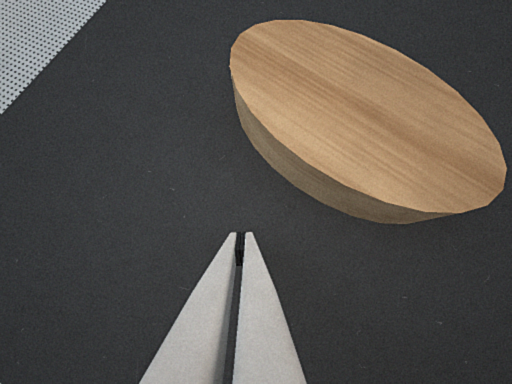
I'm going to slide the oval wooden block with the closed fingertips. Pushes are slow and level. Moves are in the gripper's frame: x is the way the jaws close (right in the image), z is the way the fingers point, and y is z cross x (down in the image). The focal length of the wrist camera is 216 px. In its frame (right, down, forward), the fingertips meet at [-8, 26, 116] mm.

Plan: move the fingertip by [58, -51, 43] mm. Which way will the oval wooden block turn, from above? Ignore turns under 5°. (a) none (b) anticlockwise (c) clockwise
a

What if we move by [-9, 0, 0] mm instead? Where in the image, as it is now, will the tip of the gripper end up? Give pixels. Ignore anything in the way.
[224, 239]

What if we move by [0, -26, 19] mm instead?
[241, 181]
